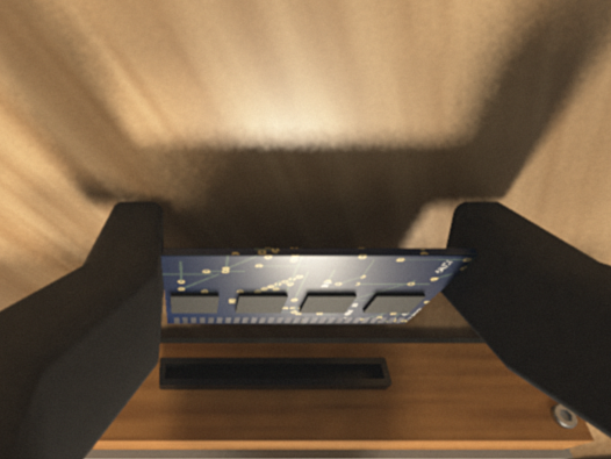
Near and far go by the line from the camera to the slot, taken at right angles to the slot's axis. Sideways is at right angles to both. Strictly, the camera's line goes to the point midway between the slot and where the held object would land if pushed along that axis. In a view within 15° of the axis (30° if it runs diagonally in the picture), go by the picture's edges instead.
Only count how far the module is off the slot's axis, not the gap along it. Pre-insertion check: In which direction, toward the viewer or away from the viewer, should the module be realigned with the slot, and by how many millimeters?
Toward the viewer, 4.3 mm
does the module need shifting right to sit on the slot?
yes
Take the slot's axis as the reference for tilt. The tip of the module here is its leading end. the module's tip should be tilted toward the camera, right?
yes
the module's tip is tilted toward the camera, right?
no
